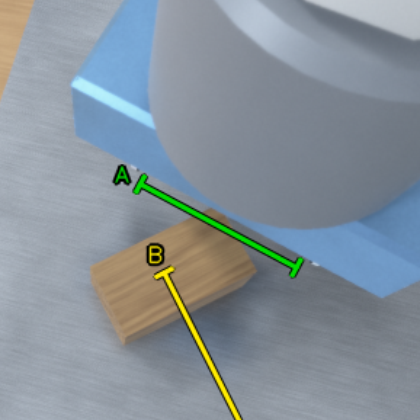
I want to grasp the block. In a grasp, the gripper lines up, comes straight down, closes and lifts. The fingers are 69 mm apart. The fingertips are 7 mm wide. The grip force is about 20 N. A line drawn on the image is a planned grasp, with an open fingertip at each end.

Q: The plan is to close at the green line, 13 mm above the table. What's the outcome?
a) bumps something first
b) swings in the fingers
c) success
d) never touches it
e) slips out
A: e
